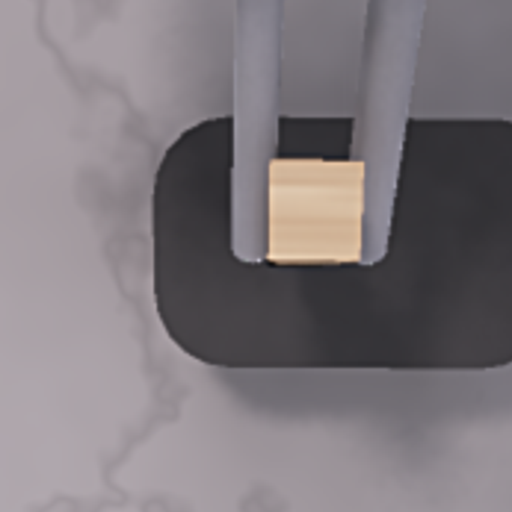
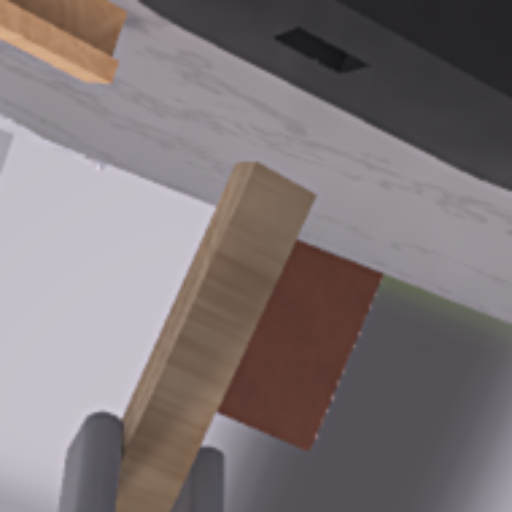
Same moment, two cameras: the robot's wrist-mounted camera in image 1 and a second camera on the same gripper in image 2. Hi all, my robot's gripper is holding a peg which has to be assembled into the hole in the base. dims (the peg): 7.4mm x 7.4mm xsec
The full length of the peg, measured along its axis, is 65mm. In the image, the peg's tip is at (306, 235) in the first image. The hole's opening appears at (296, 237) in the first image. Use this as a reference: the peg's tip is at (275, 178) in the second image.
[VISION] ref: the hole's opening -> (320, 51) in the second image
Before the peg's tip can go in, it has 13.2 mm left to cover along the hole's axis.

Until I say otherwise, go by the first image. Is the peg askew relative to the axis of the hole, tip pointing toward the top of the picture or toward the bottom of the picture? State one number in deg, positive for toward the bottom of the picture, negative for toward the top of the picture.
0
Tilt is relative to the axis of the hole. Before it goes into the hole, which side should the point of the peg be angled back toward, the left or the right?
It should be angled back toward the left.
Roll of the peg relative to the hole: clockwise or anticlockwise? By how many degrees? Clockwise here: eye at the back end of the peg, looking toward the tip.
0°
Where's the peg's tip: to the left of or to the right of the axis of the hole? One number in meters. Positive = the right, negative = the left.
0.0004
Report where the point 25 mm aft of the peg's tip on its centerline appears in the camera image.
(308, 229)
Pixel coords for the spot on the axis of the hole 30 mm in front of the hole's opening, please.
(313, 232)
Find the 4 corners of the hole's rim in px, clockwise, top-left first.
(269, 207), (325, 207), (323, 267), (268, 266)
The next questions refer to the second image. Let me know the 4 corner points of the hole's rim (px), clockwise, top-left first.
(272, 38), (299, 27), (371, 66), (339, 73)
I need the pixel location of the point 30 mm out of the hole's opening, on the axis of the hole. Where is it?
(214, 327)
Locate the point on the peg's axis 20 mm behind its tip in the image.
(196, 351)
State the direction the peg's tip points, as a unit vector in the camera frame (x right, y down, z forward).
[0.42, -0.89, -0.16]
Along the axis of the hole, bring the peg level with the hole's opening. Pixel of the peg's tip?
(323, 53)
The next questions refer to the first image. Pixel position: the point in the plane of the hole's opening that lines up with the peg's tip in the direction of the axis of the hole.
(299, 237)
